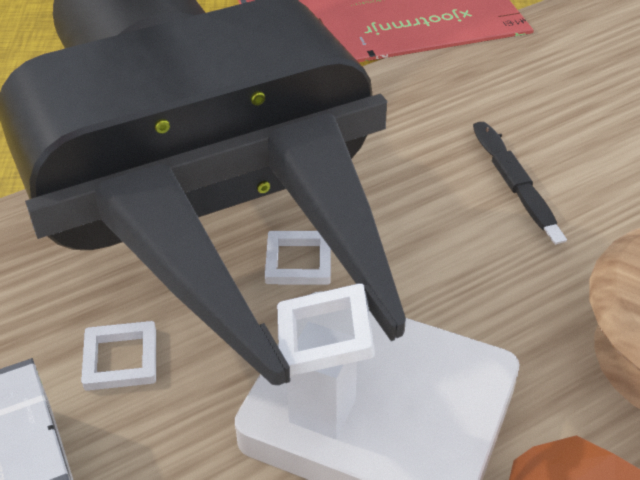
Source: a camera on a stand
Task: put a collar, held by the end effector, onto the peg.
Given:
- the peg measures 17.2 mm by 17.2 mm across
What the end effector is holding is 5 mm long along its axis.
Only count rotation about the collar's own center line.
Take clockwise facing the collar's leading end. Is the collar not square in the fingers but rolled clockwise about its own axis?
No
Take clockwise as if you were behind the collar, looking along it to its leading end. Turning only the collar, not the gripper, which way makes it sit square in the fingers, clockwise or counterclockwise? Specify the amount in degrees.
23° counterclockwise
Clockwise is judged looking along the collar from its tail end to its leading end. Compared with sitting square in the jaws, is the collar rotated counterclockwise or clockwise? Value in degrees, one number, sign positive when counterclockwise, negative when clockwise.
-23
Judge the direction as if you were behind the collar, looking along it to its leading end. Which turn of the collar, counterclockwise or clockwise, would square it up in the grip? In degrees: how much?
23° counterclockwise
